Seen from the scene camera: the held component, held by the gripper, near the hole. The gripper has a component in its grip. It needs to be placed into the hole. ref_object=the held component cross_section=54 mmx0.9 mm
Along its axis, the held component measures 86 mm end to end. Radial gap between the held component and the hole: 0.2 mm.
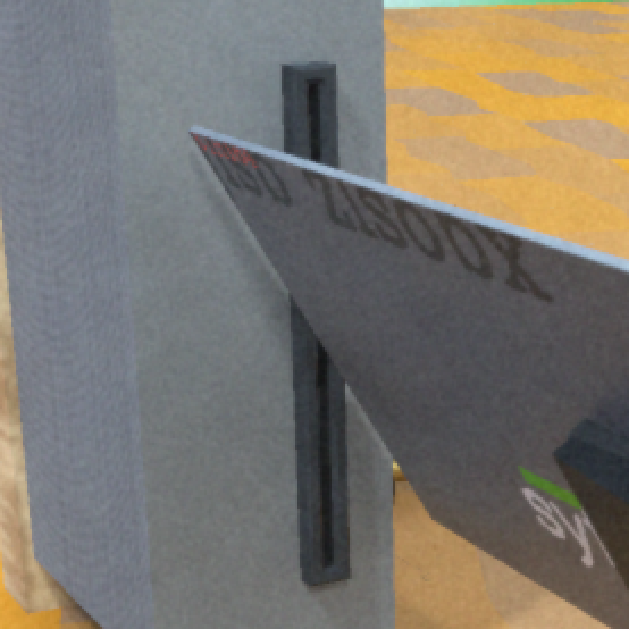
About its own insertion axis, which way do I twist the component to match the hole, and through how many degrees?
Clockwise, through 31 degrees.
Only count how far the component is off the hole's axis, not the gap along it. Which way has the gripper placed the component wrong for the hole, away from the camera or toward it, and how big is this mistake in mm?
Toward the camera, 1.5 mm.
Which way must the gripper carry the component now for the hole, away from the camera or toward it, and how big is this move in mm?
Away from the camera, 1.5 mm.
